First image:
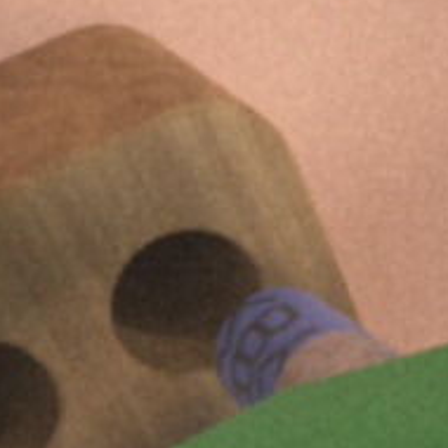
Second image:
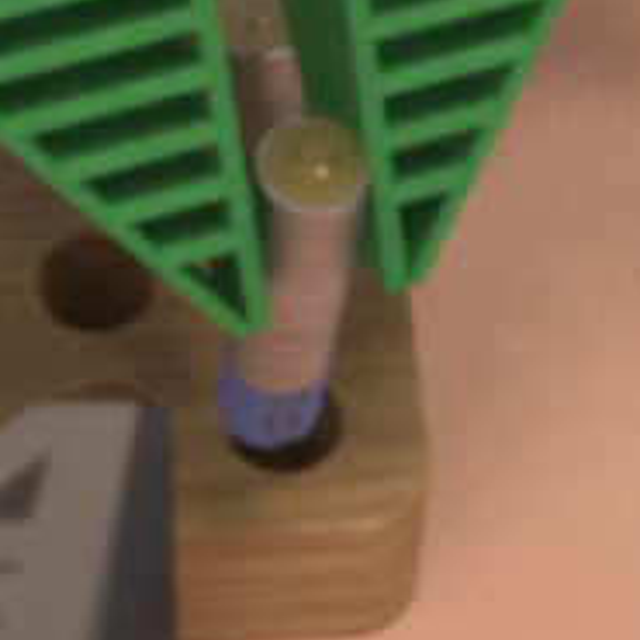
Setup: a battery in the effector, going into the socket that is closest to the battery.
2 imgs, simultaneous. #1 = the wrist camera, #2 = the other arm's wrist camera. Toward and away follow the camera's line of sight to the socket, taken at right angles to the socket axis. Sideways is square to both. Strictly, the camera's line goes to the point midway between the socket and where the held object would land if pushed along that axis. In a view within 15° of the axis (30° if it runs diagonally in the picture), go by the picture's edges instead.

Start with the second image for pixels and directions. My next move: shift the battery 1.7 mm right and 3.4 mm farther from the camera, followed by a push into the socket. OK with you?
Not yet. Tilt the battery's tail end 5.1° left, pivoting on its leading end. Then make that move, and push it straight in.
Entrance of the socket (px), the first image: [190, 305]
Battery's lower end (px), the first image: [276, 349]
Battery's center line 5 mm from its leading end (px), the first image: [303, 369]
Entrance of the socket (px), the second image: [283, 419]
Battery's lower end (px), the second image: [266, 402]
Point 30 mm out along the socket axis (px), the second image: [286, 260]
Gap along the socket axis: 8.9 mm
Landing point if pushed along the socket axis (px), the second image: [266, 446]
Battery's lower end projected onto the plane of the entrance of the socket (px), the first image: [234, 307]
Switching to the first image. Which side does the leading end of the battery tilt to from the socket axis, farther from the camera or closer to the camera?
Farther
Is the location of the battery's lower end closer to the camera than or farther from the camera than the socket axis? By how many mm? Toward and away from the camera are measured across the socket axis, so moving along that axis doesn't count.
2.8 mm farther
